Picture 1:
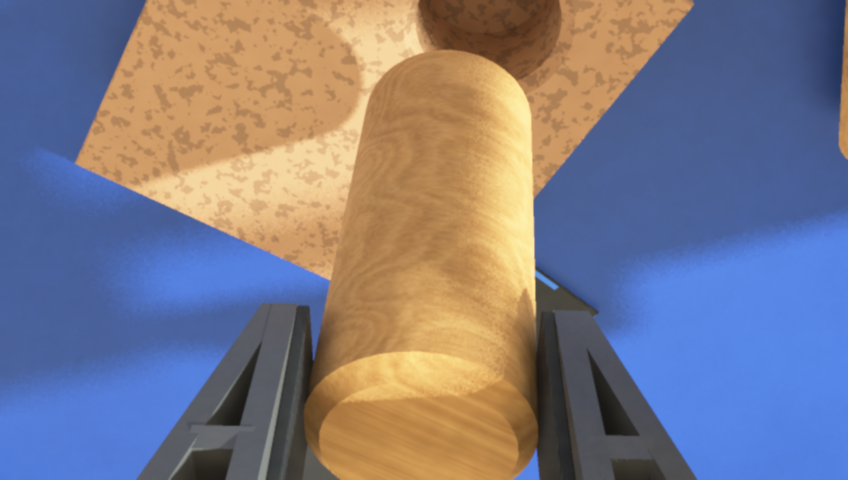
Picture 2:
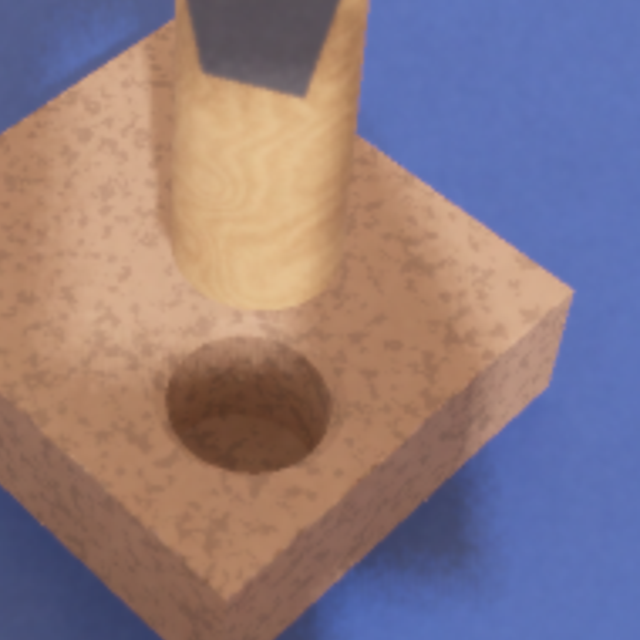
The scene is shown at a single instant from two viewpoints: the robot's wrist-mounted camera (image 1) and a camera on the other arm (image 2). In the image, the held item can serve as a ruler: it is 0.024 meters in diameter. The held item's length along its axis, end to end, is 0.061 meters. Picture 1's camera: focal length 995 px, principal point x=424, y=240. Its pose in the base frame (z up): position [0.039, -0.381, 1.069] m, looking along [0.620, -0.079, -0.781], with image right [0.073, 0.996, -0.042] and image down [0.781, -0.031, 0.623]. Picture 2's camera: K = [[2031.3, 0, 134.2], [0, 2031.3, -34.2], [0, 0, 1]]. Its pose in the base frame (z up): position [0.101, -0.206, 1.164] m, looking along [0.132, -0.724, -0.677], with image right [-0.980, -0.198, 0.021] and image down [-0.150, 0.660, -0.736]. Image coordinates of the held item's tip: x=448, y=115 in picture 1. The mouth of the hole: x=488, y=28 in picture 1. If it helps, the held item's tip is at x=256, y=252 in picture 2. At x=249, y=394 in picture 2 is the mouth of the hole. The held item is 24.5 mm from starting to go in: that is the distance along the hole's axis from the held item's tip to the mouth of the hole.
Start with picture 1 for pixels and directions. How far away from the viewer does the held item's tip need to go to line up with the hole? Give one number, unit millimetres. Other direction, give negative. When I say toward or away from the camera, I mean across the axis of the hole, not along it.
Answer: -2
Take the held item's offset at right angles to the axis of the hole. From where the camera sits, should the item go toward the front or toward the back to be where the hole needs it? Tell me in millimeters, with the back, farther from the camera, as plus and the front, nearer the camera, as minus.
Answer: -2 mm
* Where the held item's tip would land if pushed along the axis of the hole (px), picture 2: x=246, y=359
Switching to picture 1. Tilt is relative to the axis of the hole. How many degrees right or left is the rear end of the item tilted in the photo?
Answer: 1.6° left.
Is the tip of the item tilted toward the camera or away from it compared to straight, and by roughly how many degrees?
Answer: Toward the camera, 1.7°
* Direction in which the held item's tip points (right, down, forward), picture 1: [0.07, -0.64, 0.76]
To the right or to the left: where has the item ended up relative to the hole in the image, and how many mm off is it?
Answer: To the left, 6 mm
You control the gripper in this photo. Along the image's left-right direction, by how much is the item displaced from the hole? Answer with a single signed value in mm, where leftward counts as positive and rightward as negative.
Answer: +6 mm
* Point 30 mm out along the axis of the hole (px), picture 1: x=490, y=125
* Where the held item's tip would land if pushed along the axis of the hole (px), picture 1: x=452, y=37
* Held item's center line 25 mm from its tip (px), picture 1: x=438, y=224
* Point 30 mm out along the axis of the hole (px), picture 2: x=262, y=262
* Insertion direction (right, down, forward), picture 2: [-0.02, 0.74, 0.68]
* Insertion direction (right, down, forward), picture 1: [0.04, -0.62, 0.78]
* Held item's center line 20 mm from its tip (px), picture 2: x=262, y=152
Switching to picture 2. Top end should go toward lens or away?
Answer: toward
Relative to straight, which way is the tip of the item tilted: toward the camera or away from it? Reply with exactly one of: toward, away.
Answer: toward
